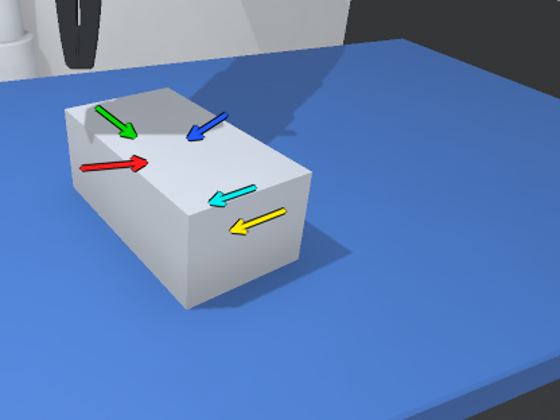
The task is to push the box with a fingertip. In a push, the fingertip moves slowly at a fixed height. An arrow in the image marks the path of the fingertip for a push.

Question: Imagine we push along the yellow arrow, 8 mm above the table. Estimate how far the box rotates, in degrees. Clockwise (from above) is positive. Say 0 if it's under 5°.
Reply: 16
